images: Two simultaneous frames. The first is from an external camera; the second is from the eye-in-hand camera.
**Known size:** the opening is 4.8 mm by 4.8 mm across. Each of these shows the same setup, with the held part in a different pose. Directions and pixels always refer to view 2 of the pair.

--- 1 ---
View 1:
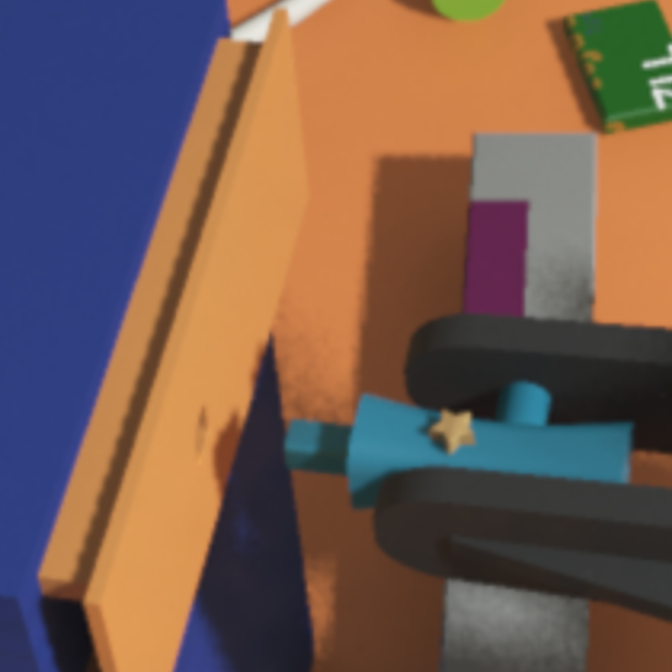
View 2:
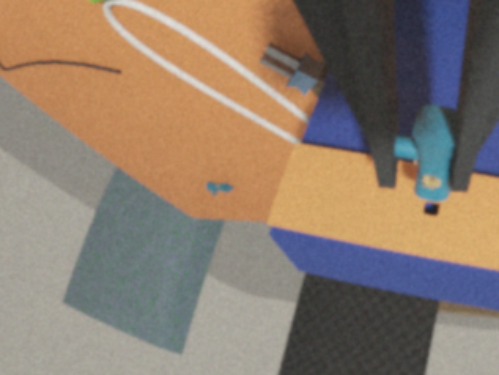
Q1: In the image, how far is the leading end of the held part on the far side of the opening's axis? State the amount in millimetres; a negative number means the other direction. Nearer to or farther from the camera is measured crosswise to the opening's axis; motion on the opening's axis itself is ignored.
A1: 0
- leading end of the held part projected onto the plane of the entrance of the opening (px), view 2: (431,207)
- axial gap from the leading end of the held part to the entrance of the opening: 9 mm

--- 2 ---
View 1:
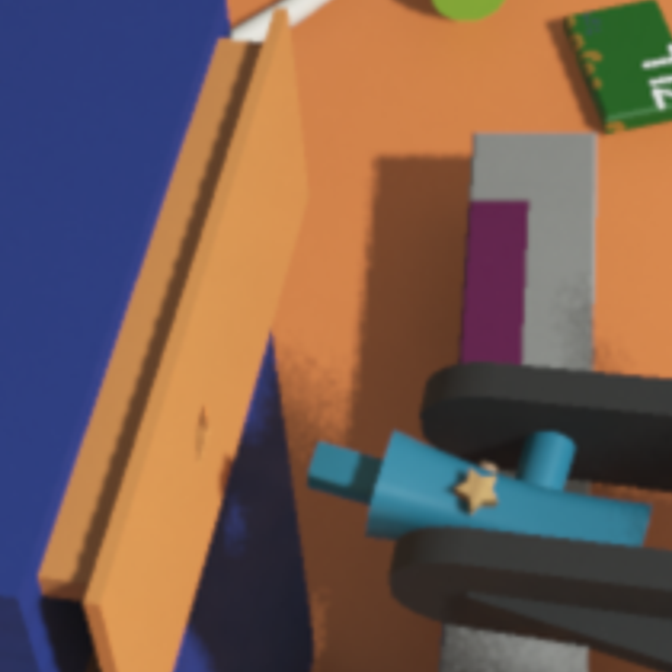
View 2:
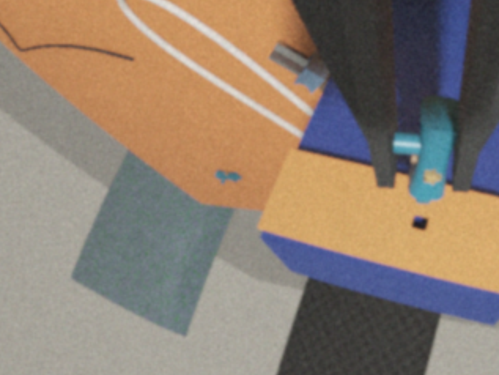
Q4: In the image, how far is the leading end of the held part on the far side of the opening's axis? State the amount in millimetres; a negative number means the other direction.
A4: 3
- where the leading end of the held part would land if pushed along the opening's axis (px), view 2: (422,213)
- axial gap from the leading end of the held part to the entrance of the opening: 12 mm

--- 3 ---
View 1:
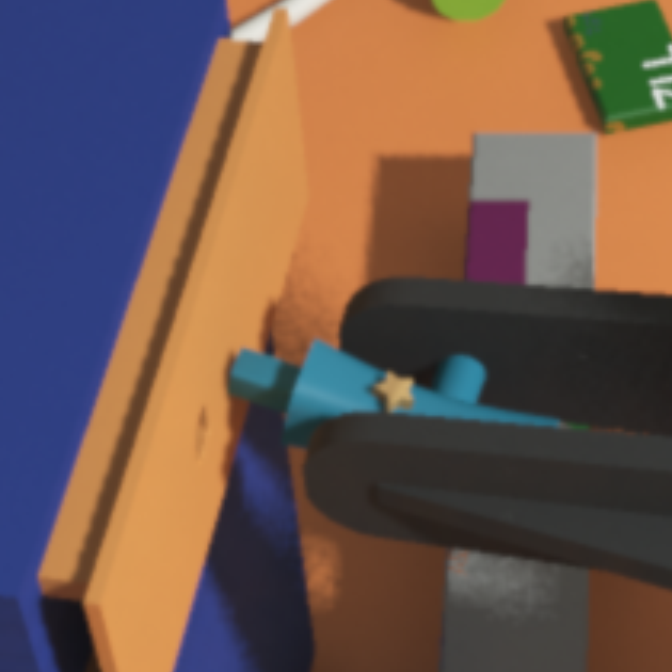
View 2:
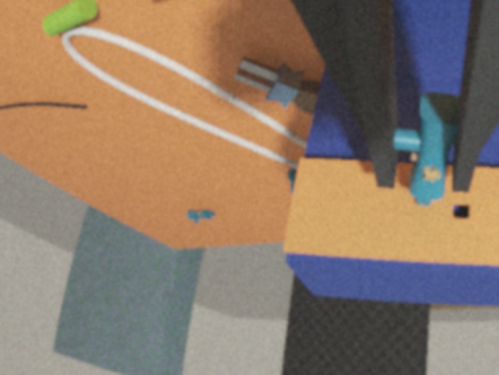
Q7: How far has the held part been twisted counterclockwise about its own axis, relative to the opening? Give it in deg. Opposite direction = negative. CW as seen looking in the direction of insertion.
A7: 0
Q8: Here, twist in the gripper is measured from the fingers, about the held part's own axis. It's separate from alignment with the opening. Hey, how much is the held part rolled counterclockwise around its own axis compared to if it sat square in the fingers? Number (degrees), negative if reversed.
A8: 1
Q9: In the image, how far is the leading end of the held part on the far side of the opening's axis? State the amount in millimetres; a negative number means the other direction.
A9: 1
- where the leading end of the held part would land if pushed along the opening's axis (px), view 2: (423,201)
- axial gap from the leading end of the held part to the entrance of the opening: 1 mm

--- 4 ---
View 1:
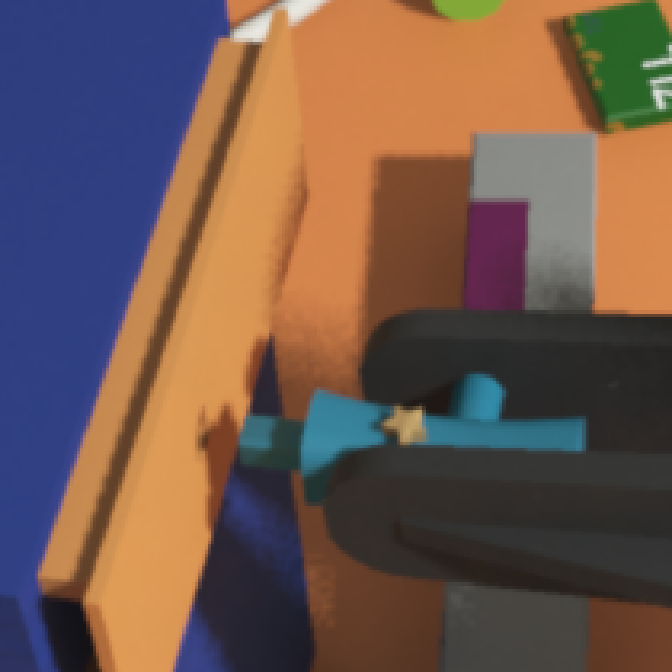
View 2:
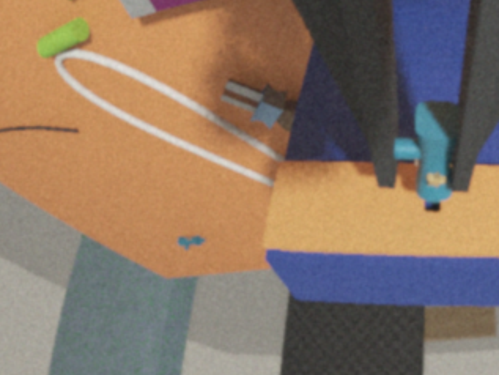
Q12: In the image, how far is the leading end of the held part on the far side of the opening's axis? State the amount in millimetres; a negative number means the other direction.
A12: 0
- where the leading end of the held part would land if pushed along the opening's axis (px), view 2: (432,204)
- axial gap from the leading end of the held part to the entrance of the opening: 4 mm

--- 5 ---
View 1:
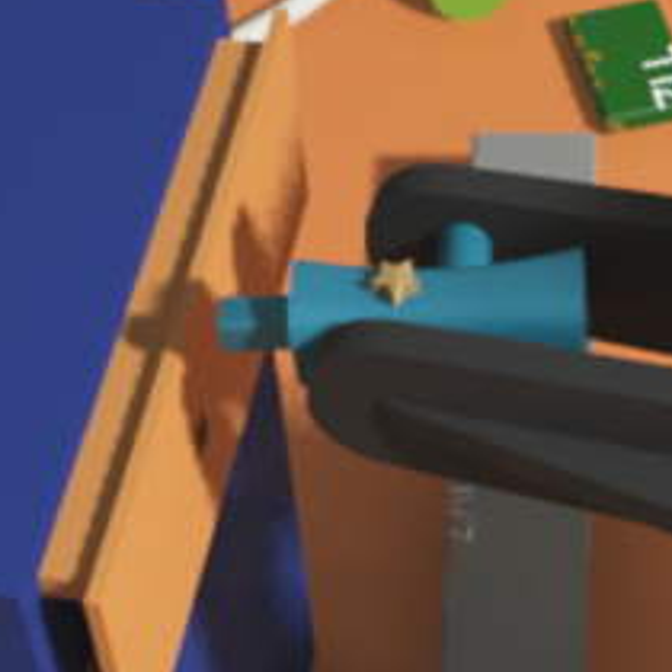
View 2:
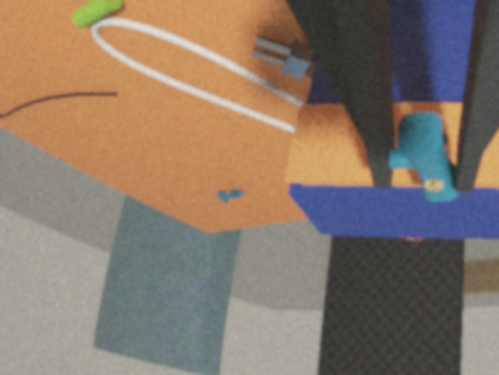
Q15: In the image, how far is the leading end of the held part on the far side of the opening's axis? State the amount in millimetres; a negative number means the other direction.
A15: -21
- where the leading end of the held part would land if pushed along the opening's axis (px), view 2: (445,199)
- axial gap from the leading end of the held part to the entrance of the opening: 5 mm
